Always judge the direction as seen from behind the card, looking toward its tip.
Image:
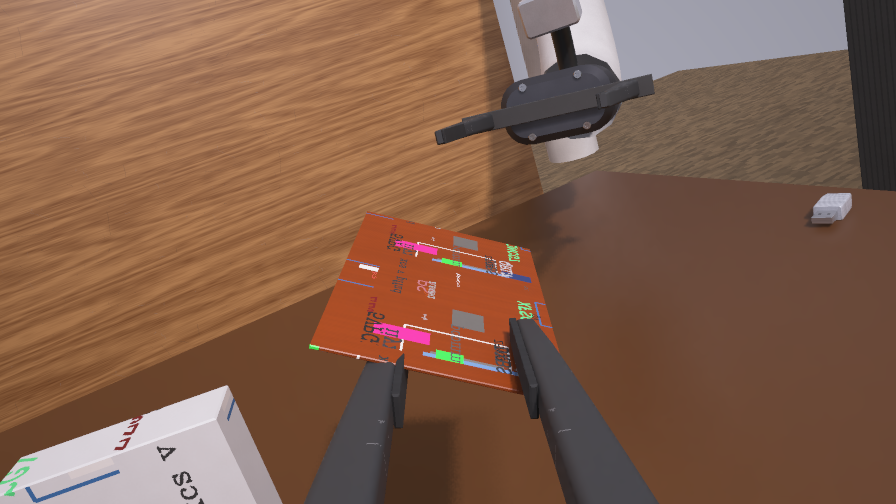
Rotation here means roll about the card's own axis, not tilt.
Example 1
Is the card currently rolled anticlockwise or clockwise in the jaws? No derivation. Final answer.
clockwise

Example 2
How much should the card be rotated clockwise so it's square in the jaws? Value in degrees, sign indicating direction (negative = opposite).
-17.5
